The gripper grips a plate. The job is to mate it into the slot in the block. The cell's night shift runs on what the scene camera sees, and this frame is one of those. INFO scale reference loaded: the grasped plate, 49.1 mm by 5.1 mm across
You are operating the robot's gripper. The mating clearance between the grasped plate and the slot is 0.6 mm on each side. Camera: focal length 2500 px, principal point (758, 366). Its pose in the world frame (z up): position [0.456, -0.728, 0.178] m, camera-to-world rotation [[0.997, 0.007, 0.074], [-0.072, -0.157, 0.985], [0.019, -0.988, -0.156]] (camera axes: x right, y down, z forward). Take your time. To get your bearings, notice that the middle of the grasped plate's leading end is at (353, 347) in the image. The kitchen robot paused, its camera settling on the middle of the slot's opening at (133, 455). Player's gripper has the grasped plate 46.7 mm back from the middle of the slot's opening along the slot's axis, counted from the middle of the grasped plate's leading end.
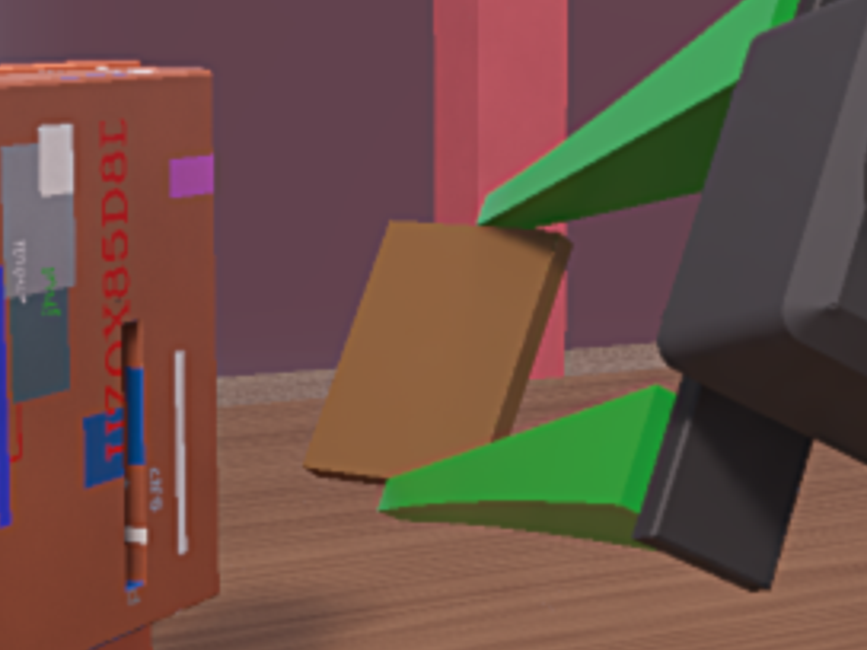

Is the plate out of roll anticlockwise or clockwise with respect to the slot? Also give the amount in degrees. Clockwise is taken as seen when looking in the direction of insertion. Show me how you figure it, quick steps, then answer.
Across its leading end, its midline runs from (309, 472) to (397, 226)
Matched to the slot, that would run from (356, 480) to (350, 212)
So it's rolled about 31° clockwise
So: 31° clockwise

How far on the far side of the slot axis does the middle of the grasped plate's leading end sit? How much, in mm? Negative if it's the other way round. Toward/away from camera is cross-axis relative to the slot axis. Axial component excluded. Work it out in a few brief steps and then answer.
Leading end at (353, 347), slot at (133, 455)
Gap along the axis ≈ 46.7 mm
Pushed straight in, it lands at (130, 330)
Its miss has a component of 14.4 px nearer to the camera
Scale that way ≈ 2.93 px/mm
Offset = 14.4 / 2.93 = 4.9 mm
So: -4.9

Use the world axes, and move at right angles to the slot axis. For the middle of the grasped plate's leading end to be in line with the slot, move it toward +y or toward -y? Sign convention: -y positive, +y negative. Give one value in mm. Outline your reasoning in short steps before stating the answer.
Move toward the bottom of the picture ≈ 23.3 mm, along [-0.08, -0.18, -0.98]
Move further from the camera ≈ 4.9 mm, along [0.38, 0.90, -0.20]
y: 23.3 × -0.18 + 4.9 × 0.9 = 0.2 mm
So: -0.2

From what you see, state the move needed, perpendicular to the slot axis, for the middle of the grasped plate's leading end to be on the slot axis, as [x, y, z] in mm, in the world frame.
[0.1, 0.2, -23.8]

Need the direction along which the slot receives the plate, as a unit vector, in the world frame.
[-0.92, 0.39, 0.00]

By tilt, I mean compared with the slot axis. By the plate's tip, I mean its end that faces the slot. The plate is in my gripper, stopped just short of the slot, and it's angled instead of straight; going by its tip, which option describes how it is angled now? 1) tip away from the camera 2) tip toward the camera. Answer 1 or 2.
1

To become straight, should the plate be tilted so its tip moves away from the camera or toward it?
It should be tilted so its tip moves toward the camera.

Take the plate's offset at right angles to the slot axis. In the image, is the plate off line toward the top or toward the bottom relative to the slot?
Toward the top

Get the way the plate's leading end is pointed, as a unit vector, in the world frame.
[-0.81, 0.58, -0.02]

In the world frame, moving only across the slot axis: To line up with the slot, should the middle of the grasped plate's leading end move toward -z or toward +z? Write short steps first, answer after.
Move toward the bottom of the picture ≈ 23.3 mm, along [-0.08, -0.18, -0.98]
Move further from the camera ≈ 4.9 mm, along [0.38, 0.90, -0.20]
z: 23.3 × -0.98 + 4.9 × -0.2 = -23.8 mm
So: -z

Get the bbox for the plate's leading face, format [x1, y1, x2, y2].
[300, 220, 404, 477]

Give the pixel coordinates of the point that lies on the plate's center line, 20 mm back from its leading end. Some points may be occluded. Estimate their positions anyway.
(440, 355)

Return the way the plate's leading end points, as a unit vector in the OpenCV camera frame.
[-0.85, -0.08, 0.52]

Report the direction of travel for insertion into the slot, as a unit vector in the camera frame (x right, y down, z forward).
[-0.95, -0.07, 0.31]

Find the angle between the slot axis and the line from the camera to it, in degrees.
58
